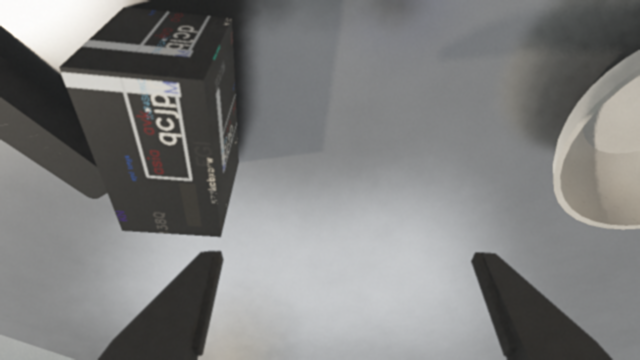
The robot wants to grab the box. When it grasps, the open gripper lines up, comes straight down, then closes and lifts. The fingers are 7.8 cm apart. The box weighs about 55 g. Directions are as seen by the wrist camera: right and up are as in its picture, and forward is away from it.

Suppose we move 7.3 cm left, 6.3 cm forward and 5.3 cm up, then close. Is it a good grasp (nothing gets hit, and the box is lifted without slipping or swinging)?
Yes.
